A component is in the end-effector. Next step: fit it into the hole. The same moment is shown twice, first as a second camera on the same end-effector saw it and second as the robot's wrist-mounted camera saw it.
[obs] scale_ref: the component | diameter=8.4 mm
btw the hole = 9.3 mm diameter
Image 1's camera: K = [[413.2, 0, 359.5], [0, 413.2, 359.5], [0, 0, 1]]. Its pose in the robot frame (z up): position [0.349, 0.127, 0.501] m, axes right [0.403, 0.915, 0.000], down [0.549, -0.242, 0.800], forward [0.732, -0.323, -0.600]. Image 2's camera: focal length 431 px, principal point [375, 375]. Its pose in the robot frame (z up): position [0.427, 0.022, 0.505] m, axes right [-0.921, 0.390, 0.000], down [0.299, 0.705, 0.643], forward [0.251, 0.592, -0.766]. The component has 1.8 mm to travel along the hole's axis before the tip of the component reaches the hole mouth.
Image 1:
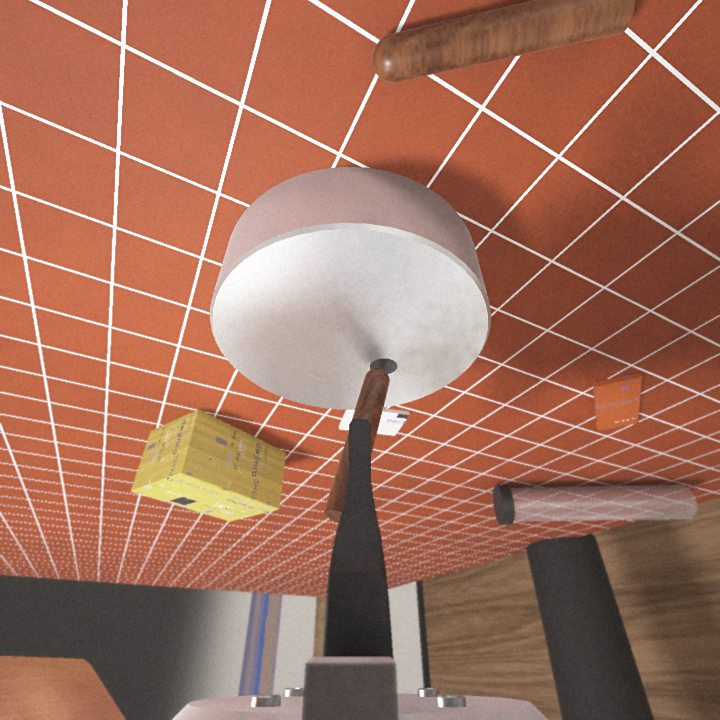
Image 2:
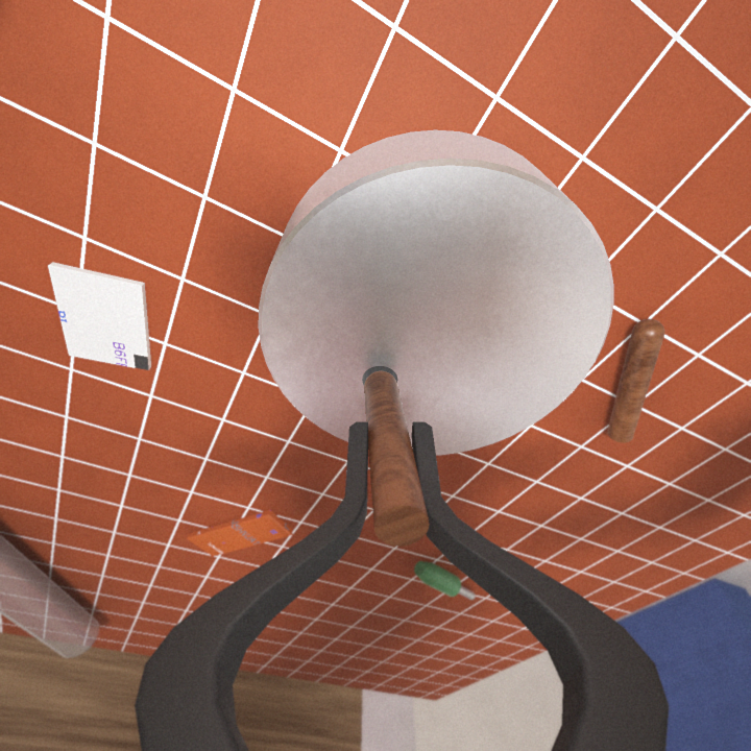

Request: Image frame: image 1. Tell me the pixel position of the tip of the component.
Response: [379, 371]

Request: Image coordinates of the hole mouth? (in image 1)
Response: [383, 366]

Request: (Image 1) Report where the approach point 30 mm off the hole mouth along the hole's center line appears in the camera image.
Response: [387, 450]

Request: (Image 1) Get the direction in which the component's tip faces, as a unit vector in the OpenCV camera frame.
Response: [0.24, -0.74, 0.63]

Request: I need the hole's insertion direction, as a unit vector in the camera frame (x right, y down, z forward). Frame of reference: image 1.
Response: [0.00, -0.80, 0.60]

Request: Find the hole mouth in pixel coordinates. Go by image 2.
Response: [379, 379]

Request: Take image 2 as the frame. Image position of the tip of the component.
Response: [379, 380]

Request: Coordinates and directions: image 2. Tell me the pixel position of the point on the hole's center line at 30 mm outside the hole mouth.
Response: [381, 474]

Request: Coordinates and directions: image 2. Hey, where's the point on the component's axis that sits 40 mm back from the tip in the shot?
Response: [395, 485]

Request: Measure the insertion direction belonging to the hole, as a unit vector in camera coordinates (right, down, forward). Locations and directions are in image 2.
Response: [0.00, -0.64, 0.77]

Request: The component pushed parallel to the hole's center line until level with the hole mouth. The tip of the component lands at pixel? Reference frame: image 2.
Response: [379, 375]

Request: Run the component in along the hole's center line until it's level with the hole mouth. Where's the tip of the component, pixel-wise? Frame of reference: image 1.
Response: [379, 366]

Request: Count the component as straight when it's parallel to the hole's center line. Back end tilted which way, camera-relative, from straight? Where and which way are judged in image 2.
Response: Toward the camera.

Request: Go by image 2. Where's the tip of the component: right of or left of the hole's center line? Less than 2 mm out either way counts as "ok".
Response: ok

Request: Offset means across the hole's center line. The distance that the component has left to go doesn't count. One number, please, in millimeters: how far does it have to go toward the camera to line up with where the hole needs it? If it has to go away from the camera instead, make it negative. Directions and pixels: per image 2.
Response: -1.4 mm

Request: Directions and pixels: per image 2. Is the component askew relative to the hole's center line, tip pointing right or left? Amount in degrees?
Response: left, 4 degrees

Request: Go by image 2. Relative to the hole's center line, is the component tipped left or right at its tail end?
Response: right
